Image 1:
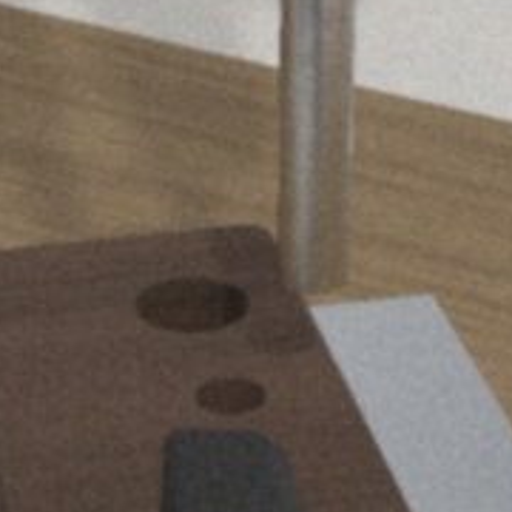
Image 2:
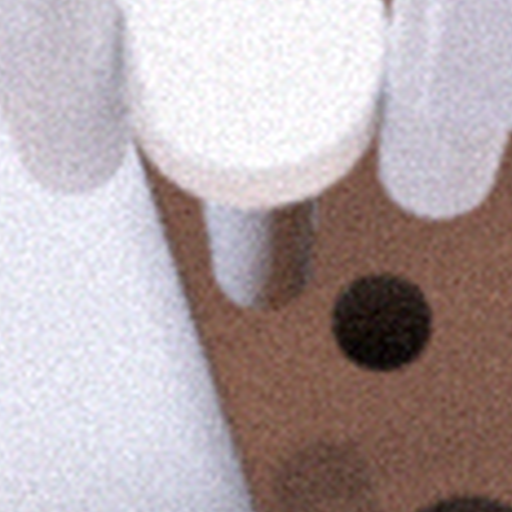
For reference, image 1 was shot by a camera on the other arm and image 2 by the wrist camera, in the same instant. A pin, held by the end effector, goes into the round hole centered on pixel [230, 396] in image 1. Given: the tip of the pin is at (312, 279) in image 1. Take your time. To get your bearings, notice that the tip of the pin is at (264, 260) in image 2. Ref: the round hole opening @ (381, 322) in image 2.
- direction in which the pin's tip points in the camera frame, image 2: [0.03, 0.20, 0.98]

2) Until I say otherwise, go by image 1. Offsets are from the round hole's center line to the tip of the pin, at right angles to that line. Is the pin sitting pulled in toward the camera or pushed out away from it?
Pulled in toward the camera, 2.2 mm.

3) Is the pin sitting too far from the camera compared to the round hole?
No

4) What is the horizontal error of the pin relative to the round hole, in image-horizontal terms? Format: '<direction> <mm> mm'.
right 9.0 mm

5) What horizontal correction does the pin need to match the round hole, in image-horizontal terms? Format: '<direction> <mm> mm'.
left 9.0 mm
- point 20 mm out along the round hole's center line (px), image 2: (387, 267)
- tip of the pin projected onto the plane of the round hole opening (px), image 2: (267, 304)
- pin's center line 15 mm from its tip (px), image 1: (315, 147)
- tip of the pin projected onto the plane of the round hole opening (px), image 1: (309, 406)
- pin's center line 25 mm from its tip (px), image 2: (260, 192)
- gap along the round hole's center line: 16.0 mm

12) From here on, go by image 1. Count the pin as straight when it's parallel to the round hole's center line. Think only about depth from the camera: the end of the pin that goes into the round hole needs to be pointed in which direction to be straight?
Away from the camera

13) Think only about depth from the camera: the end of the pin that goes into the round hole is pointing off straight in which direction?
Toward the camera
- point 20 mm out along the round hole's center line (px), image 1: (230, 235)
